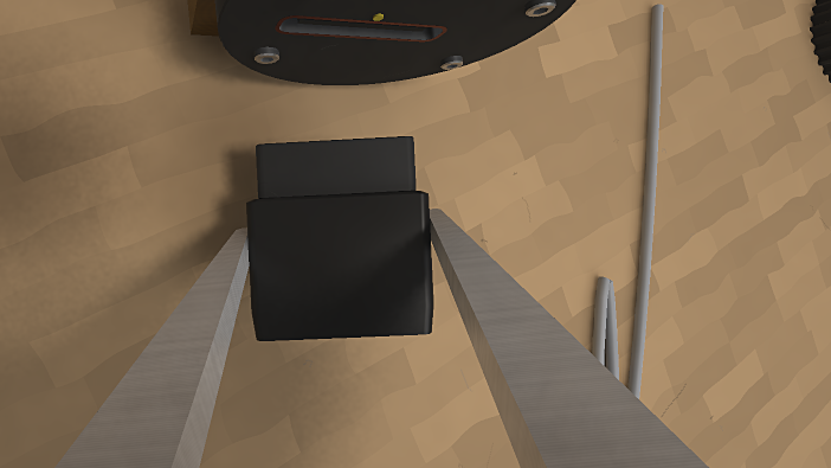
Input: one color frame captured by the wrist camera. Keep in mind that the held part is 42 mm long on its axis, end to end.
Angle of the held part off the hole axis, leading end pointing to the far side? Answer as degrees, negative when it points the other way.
-2
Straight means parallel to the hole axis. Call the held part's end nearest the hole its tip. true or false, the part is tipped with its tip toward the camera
true
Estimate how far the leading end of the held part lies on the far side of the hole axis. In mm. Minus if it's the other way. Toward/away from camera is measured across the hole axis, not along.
+9.3
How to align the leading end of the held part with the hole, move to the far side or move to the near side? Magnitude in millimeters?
near side, 9.3 mm
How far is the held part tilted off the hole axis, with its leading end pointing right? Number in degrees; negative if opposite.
+3
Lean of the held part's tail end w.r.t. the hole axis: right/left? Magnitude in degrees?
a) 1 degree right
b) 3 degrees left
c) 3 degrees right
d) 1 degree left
b
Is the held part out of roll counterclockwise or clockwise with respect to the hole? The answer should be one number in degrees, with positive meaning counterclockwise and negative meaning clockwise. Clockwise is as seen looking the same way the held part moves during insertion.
+23
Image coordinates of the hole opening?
[365, 29]
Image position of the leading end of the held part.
[334, 141]
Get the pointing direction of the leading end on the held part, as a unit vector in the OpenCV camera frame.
[-0.05, -1.00, 0.00]
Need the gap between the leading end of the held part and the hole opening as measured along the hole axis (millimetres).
19.7 mm
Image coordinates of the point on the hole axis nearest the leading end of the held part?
[375, 127]
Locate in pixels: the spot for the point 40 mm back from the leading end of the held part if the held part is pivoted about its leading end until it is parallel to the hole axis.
[354, 325]
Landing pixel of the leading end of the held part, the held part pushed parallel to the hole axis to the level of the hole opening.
[324, 53]
